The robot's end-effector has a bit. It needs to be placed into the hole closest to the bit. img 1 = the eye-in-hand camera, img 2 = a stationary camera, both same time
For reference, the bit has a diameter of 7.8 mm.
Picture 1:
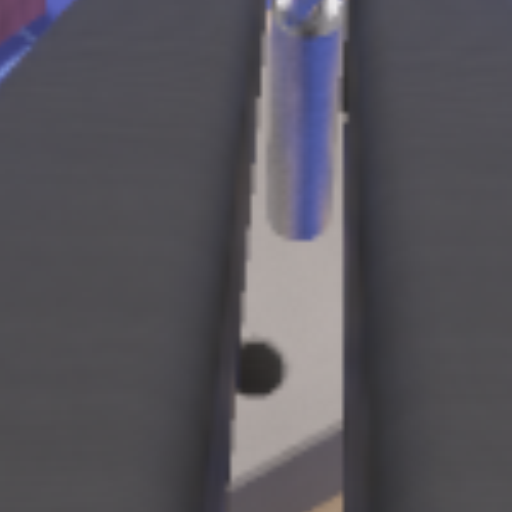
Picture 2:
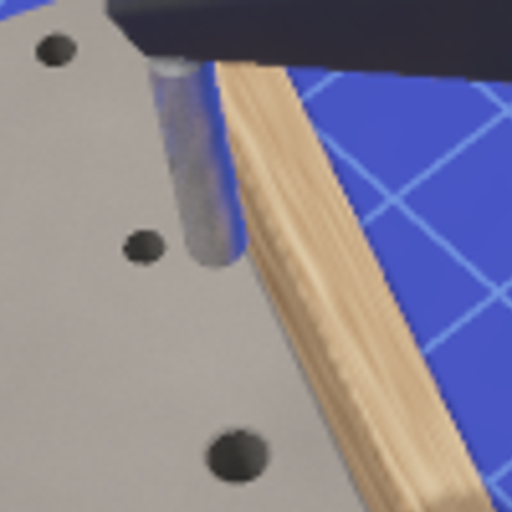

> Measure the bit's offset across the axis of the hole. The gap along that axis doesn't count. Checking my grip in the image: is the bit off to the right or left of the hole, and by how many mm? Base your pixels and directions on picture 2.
Right, 1 mm
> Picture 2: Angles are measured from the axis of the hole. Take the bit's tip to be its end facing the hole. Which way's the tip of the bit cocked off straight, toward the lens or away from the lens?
Away
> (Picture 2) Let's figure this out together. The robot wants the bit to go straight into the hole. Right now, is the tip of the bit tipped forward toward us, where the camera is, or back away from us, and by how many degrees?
Back away from us, 4 degrees.
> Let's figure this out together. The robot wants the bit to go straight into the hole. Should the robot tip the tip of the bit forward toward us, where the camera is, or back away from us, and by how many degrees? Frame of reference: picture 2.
Forward toward us, 4 degrees.
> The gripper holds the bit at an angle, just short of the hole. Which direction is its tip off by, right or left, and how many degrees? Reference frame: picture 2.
Right, 2 degrees
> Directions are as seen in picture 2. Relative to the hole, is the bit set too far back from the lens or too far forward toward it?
Too far back from the lens, 1 mm.
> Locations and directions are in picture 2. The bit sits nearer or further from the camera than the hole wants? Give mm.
Further, 1 mm.
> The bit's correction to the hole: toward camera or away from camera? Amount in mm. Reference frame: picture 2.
Toward camera, 1 mm.
